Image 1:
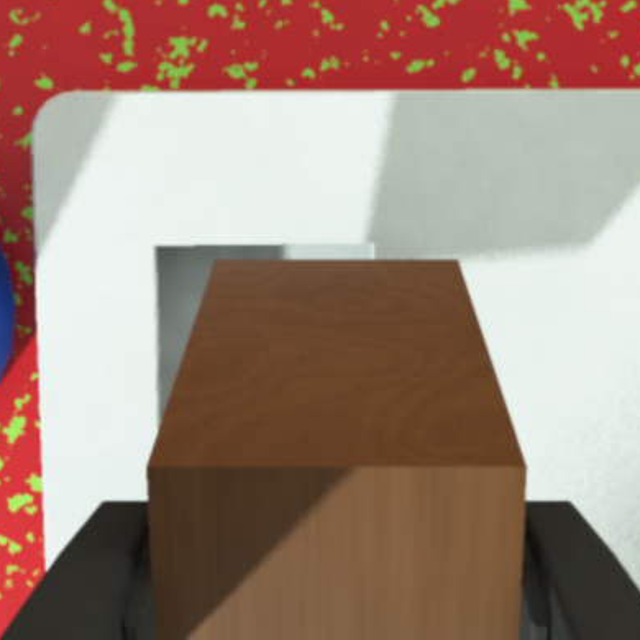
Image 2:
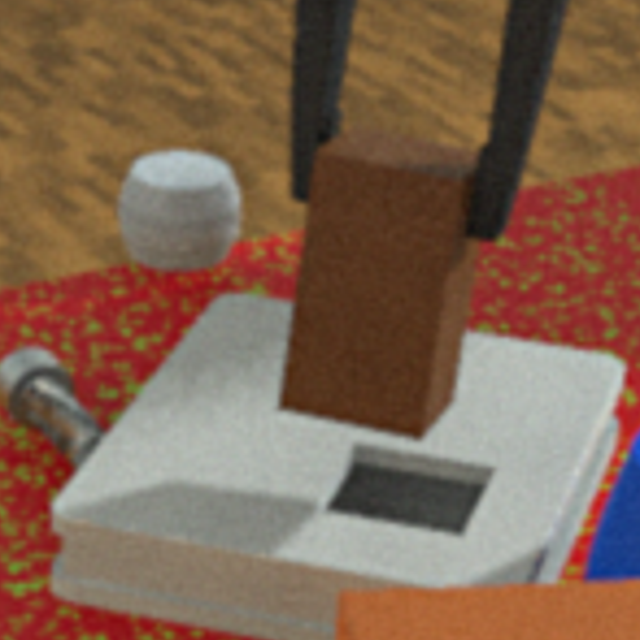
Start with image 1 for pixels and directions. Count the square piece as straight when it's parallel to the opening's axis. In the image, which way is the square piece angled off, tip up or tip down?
Tip up
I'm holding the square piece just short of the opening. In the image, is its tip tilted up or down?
Up
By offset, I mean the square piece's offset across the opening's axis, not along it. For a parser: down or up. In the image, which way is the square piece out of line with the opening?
up
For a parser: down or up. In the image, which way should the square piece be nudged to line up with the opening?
down
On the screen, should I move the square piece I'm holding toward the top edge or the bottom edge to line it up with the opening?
bottom
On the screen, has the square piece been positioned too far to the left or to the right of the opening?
It has been positioned too far to the right.
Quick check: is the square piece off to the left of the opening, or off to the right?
It's off to the right.
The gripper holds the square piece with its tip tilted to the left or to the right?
The tip is tilted to the right.
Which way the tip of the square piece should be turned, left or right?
It should be turned to the left.
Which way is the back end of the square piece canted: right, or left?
It's canted left.
